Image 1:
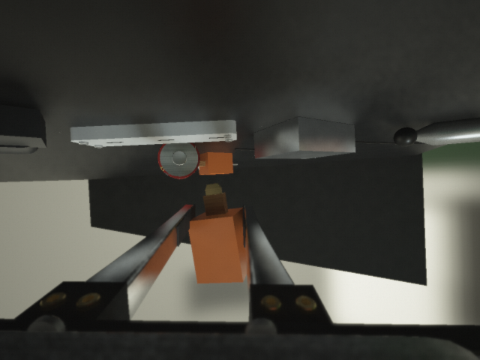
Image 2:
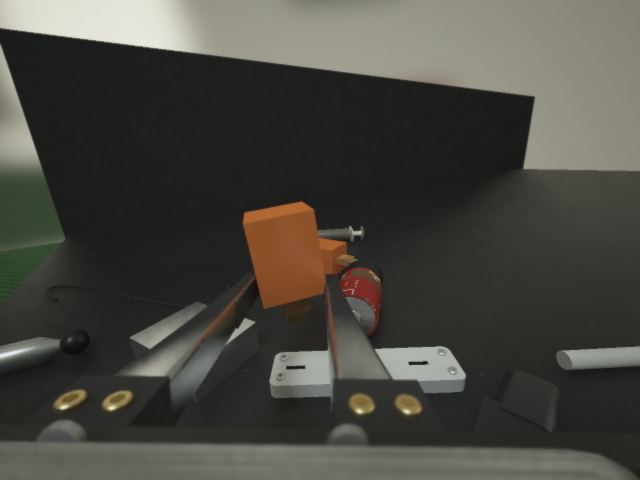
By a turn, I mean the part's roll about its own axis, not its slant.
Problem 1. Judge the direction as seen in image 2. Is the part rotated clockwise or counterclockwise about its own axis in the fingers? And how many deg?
Counterclockwise, 14°
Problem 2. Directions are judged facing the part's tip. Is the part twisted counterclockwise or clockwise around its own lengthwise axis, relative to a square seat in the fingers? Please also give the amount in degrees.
Clockwise, 14°
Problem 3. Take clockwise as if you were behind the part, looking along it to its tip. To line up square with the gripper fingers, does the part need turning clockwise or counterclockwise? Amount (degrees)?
Clockwise, 14°
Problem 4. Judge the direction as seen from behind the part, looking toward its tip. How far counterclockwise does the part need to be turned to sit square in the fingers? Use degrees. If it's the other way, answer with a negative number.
-14
